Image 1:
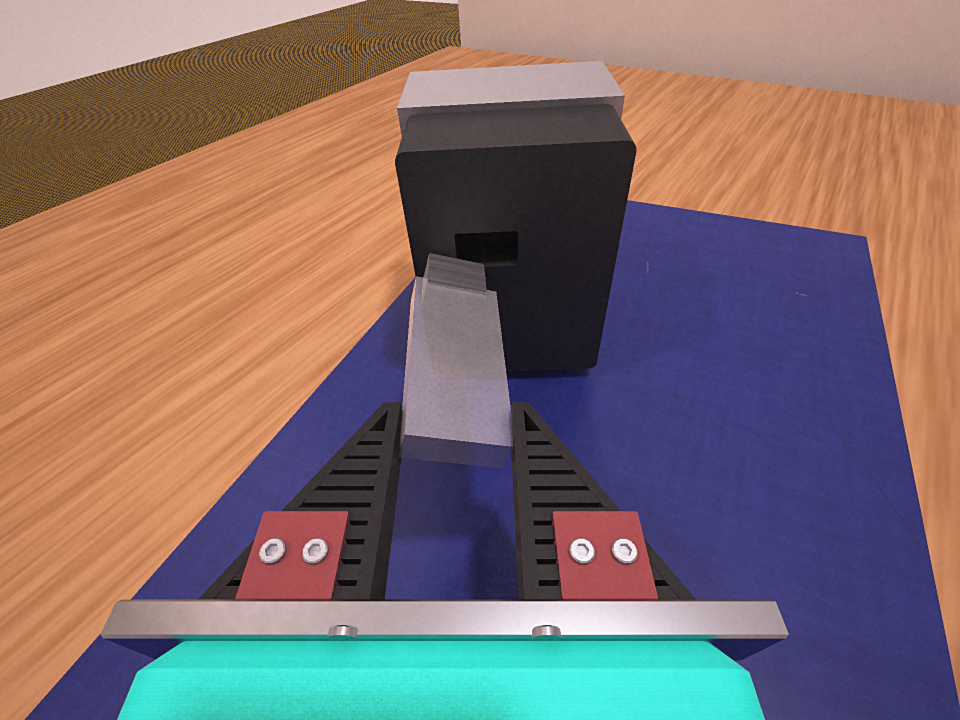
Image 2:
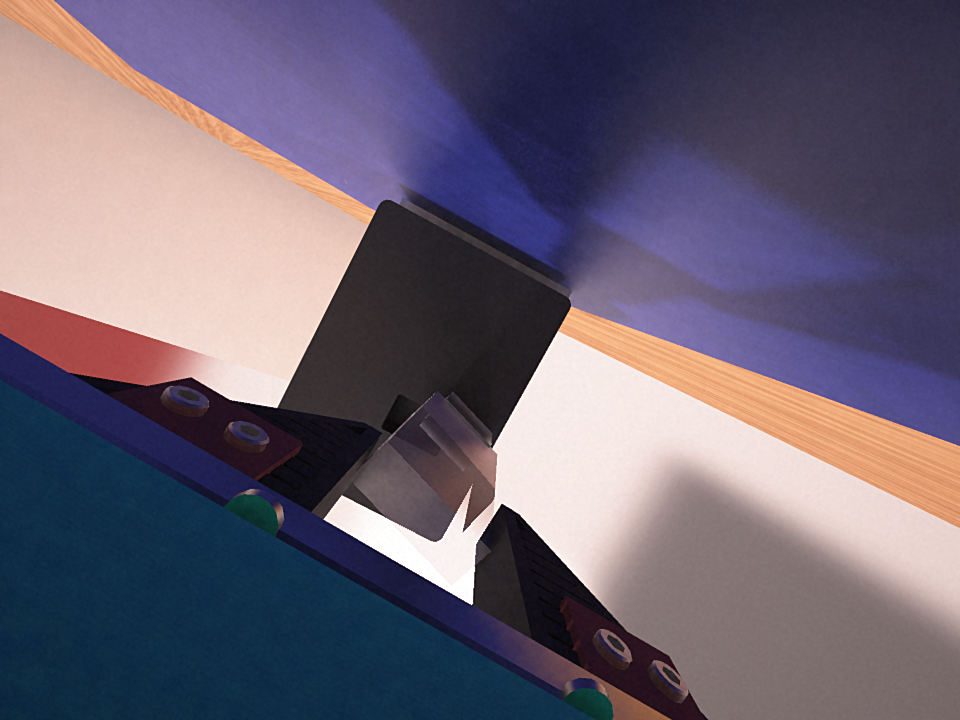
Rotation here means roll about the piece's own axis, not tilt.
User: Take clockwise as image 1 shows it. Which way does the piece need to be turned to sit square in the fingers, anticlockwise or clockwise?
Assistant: anticlockwise
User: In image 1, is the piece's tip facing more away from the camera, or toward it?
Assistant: away
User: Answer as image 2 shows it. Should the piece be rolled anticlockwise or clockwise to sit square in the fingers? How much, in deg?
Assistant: 15° anticlockwise
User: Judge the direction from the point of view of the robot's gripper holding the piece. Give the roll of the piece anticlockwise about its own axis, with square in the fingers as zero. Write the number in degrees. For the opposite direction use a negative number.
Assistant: -15
